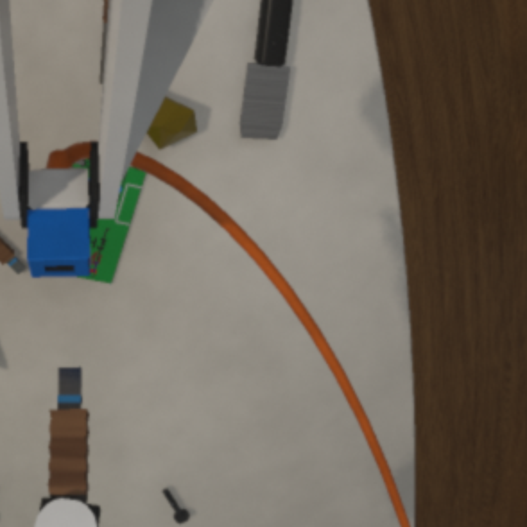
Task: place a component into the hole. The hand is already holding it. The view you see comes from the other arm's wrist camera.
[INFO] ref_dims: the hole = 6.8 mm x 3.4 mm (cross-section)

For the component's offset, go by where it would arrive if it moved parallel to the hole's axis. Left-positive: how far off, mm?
-2.5 mm

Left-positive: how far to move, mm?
2.5 mm

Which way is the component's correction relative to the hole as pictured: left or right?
Left

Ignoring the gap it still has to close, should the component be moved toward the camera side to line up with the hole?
Yes

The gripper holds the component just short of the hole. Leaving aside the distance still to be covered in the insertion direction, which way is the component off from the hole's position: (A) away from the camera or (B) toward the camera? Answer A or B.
A

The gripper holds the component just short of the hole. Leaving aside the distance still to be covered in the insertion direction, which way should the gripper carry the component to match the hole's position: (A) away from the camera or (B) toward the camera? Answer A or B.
B
